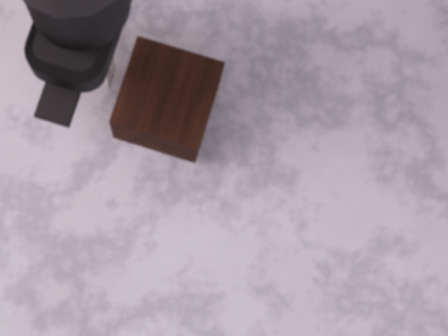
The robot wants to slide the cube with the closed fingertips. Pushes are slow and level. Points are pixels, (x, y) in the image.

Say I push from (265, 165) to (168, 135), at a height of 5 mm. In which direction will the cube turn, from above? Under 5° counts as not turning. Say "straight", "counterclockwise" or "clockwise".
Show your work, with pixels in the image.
In the image, it goes mostly left.
The center of mass is at (167, 101). Projected to the push's height, it's at (166, 108).
The push's line passes below the center of mass.
Pushing left, below the center of mass, turns it clockwise.
Answer: clockwise
